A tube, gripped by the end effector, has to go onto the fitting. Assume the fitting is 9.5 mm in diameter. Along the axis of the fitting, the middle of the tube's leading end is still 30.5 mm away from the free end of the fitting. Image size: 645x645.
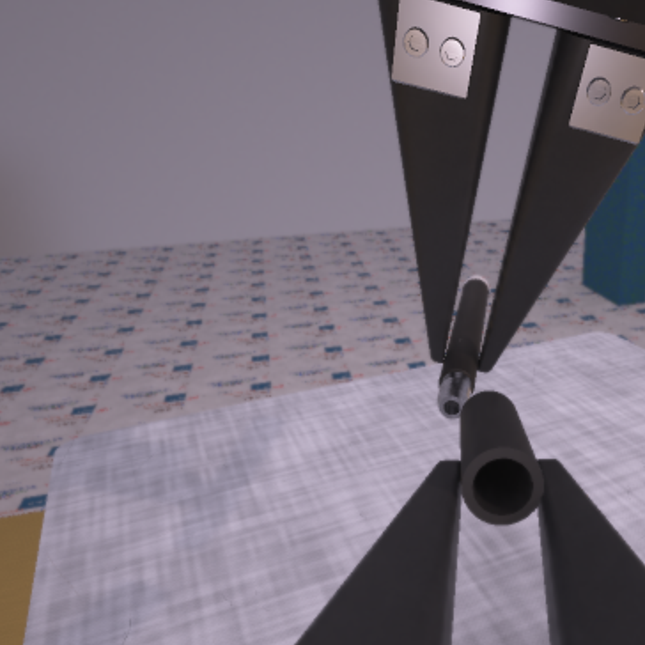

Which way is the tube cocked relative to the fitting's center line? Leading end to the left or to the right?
Left
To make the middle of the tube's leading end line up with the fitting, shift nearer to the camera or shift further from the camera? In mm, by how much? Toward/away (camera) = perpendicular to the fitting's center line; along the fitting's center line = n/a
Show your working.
Leading end at [488, 419], fitting at [451, 407]
Gap along the axis ≈ 30.5 mm
Pushed straight on, it lands at [494, 364]
Its miss has a component of 49.4 px nearer to the camera
Scale that way ≈ 3.25 px/mm
Offset = 49.4 / 3.25 = 15.2 mm
Answer: Further, 15.2 mm
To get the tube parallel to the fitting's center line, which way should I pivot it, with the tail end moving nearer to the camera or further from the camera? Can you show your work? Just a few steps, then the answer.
If it were straight, the tube would be seen about 29° from end-on
It's seen about 14° from end-on
Its tail end leans 29 - 14 = 15° nearer to the camera, so its leading end points further from the camera
Answer: Further
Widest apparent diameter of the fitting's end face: 26 px
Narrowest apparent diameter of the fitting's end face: 23 px
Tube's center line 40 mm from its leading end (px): [500, 475]
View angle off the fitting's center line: 29°
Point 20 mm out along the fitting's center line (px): [444, 444]
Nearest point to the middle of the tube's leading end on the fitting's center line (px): [439, 466]
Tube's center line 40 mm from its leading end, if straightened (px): [477, 528]
